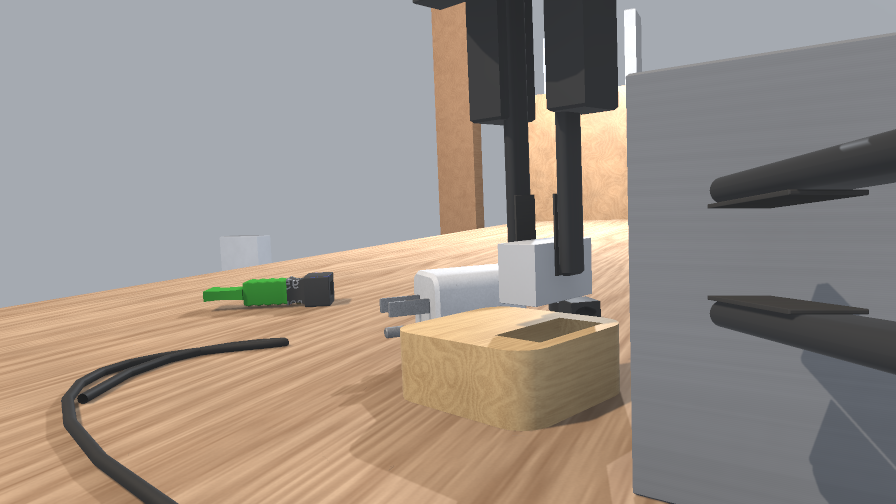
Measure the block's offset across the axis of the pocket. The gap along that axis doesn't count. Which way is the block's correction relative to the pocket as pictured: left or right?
Right
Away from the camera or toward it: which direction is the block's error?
Away from the camera.
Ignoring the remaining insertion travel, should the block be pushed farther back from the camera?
No.
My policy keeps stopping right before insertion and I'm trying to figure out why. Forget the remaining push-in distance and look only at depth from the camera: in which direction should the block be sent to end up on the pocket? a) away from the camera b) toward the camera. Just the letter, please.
b
